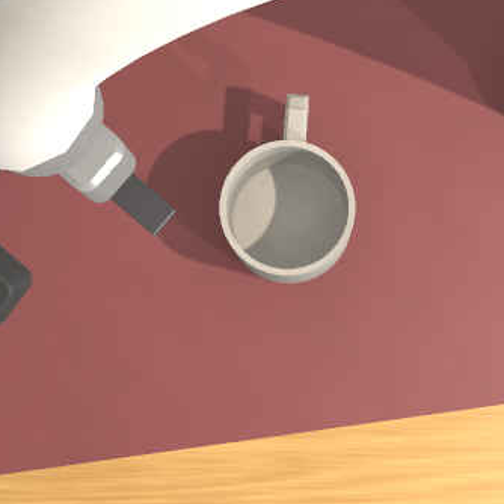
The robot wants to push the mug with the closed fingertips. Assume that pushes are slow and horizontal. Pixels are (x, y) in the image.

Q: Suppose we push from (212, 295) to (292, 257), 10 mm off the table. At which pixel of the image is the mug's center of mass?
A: (289, 205)

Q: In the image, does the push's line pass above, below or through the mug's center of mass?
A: Below it

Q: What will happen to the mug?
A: It slides, and turns counterclockwise by about 20° (seen from above).
